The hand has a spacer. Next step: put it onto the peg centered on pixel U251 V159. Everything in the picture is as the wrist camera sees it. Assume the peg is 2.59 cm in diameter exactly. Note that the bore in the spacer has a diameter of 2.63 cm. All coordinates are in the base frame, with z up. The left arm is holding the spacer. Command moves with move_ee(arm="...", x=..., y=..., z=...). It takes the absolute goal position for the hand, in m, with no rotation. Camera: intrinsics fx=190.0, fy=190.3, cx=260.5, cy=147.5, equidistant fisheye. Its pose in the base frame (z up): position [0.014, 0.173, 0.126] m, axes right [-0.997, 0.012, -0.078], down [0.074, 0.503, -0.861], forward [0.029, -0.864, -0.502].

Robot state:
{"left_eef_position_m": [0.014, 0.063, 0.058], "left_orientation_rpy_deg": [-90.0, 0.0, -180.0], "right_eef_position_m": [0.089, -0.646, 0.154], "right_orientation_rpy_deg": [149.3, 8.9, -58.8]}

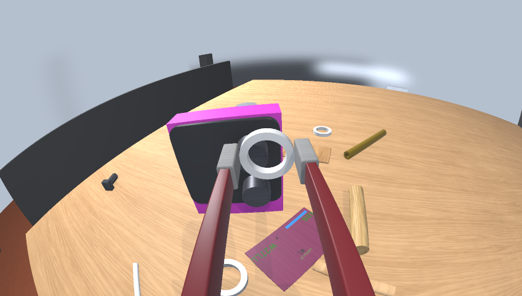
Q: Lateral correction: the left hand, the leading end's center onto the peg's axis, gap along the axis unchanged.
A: move_ee(arm="left", x=0.026, y=0.063, z=0.047)
